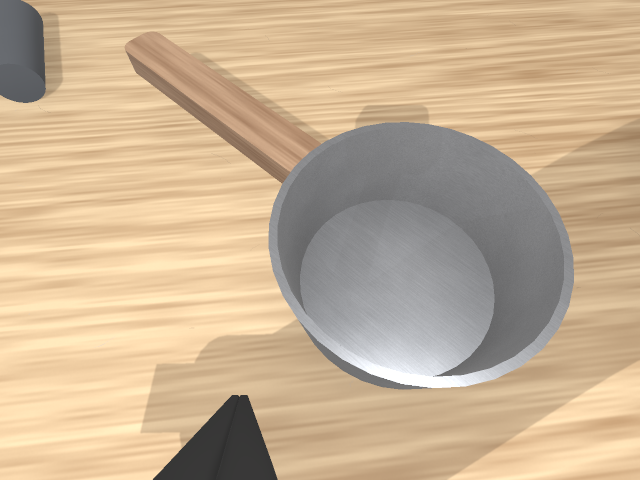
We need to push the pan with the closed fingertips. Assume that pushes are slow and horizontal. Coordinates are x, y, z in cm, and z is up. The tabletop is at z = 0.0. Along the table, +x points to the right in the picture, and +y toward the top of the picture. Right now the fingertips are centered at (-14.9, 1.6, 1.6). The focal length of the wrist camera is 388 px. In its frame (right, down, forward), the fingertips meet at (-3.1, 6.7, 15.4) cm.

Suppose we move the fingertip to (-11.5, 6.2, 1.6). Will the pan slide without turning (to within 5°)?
Yes

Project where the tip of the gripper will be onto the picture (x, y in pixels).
(325, 300)

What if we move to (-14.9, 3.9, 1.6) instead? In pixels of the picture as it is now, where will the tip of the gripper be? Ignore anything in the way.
(246, 353)

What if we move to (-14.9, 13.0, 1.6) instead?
(261, 181)

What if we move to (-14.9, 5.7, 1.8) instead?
(249, 309)

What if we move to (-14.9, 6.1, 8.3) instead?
(216, 225)
